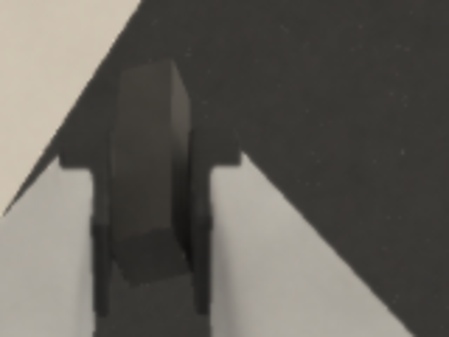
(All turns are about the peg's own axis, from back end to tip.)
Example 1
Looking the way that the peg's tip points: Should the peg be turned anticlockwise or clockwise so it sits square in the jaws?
clockwise
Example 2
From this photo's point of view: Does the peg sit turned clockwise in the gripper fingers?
no
